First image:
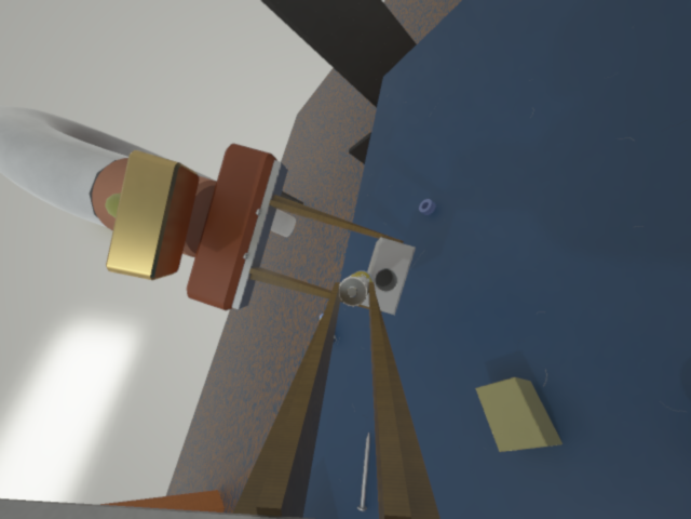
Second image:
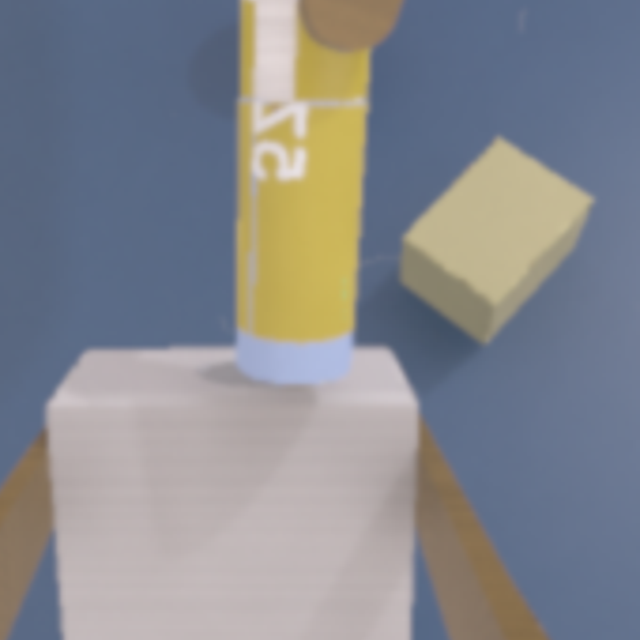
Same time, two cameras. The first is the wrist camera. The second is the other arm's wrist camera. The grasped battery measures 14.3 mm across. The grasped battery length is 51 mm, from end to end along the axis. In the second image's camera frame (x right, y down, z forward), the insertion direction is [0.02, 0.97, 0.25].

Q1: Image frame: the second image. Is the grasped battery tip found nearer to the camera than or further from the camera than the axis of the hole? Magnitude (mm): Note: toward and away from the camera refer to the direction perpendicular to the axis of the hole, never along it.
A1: nearer, 15.9 mm
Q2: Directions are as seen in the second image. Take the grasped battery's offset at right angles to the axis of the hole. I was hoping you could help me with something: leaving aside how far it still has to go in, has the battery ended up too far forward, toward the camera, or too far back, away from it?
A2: forward
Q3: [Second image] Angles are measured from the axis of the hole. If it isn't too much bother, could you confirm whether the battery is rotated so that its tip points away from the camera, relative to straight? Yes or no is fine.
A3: Yes
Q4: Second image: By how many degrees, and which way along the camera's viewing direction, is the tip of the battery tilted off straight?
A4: 5° away from the camera
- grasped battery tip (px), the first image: (362,281)
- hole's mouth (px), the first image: (386,280)
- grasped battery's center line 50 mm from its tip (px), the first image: (352,291)
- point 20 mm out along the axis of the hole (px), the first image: (389,283)
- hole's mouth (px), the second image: (254,369)
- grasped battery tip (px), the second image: (293,366)
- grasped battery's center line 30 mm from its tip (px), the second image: (302,120)
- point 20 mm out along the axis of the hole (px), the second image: (252,230)
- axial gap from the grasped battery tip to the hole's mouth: 5.1 mm
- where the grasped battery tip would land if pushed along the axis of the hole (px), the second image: (293,404)
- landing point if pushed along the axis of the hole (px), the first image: (362,280)
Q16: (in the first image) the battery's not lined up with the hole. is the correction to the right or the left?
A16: to the right
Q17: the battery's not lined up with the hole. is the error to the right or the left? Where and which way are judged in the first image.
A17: to the left
